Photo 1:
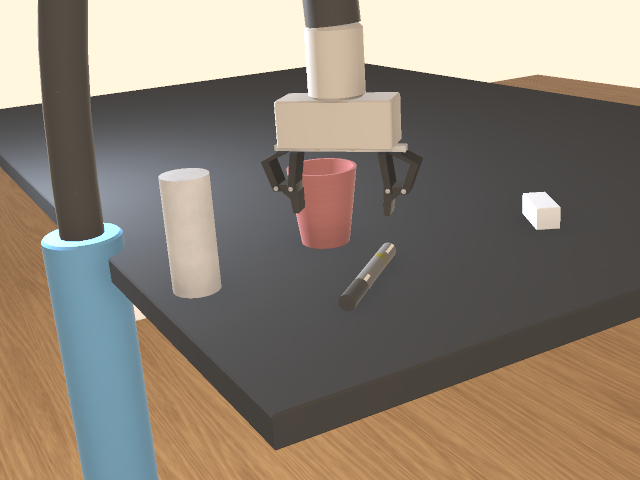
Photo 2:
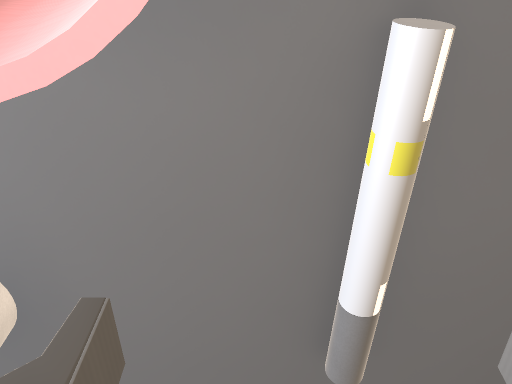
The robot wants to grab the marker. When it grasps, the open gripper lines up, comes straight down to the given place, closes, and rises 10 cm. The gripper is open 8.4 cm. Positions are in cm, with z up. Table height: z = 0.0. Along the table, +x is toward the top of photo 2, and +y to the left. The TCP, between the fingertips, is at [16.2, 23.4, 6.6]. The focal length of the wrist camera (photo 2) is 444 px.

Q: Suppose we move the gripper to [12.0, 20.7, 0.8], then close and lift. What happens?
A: It's held firmly, and lifts cleanly.
